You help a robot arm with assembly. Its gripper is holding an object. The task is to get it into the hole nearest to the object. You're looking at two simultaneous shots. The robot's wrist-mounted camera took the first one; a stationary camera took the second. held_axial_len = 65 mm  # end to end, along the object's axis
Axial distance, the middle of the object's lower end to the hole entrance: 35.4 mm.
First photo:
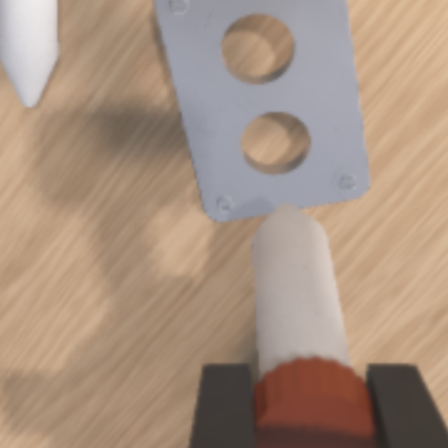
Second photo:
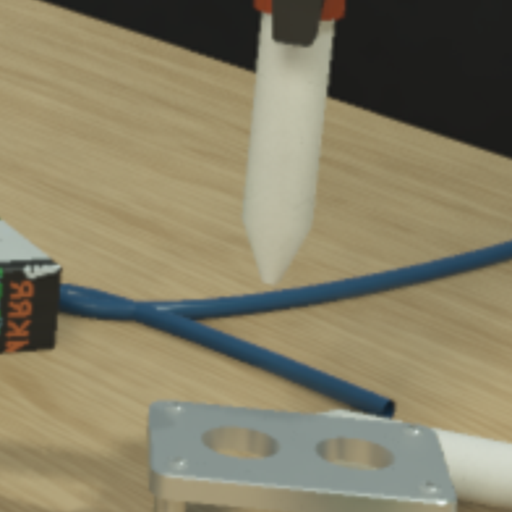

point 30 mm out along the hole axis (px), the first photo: [283, 208]
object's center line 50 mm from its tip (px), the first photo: [305, 372]
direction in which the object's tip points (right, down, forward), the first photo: [0.00, -0.52, 0.85]
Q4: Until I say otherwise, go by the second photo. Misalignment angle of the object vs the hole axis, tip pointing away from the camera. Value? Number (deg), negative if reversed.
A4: 0
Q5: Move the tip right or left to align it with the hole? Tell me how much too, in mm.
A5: left, 3 mm
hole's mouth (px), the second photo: [240, 442]
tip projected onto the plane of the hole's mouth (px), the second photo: [253, 444]
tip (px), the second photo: [270, 281]
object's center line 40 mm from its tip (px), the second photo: [290, 91]
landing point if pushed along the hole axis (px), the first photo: [275, 133]
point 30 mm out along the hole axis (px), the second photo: [254, 304]
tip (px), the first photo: [285, 210]
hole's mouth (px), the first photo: [275, 143]
